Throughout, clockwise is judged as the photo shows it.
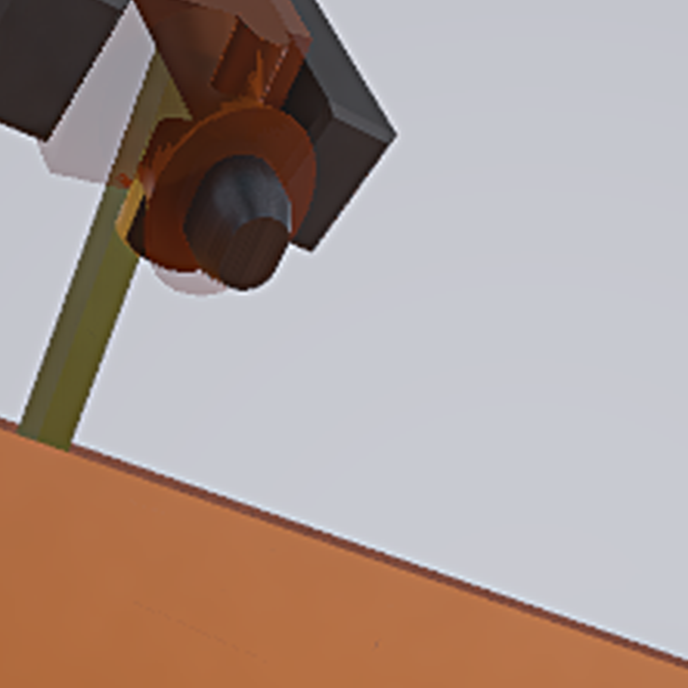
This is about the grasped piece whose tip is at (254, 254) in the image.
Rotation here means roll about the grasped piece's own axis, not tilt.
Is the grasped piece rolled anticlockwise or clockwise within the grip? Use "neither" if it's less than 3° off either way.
anticlockwise

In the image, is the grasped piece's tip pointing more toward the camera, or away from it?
toward
